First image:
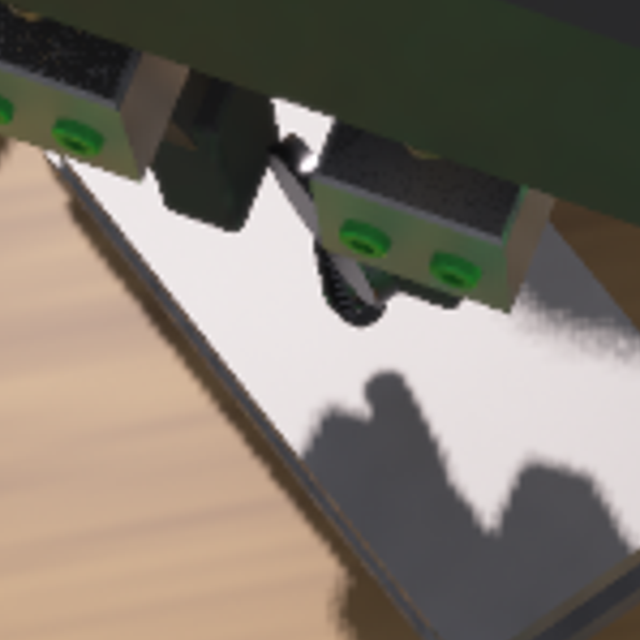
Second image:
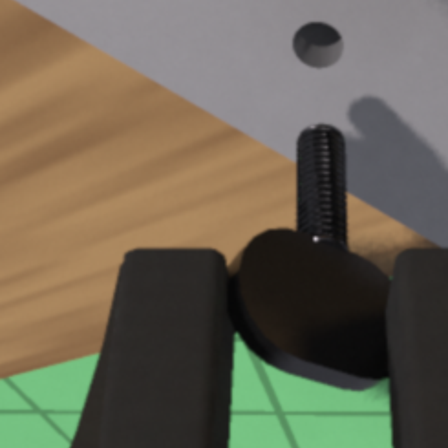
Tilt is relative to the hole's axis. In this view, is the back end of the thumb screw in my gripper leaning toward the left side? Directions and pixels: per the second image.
No
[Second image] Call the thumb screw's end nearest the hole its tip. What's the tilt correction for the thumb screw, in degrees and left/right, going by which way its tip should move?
6° right
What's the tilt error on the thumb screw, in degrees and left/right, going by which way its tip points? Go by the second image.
6° left
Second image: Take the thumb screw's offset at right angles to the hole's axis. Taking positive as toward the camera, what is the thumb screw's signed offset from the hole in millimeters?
-3 mm
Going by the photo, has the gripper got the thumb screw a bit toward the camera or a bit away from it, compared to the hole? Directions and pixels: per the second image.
A bit away from the camera, 3 mm.
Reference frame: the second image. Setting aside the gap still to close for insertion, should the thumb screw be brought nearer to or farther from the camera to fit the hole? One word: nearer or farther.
nearer
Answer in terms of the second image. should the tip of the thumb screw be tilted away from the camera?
yes
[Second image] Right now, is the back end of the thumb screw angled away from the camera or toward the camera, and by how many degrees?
Away from the camera, 4 degrees
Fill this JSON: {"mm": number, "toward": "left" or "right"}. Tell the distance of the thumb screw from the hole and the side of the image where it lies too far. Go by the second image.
{"mm": 2, "toward": "right"}
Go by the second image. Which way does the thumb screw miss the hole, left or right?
right
